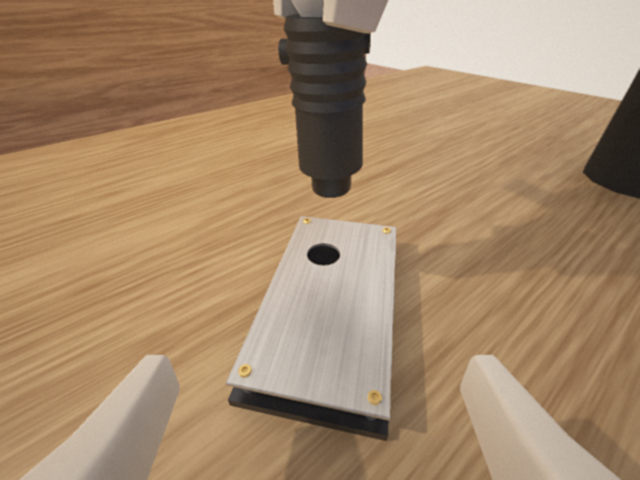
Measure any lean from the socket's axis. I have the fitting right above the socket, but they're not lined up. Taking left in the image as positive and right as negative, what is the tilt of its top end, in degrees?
3°
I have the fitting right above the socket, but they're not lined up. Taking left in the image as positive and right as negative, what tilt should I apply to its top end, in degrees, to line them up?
-3°
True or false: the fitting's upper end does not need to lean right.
false
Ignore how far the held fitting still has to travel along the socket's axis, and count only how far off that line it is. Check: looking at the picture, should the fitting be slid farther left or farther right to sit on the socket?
Farther left
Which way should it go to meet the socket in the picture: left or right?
Left
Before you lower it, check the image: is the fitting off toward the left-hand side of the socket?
No
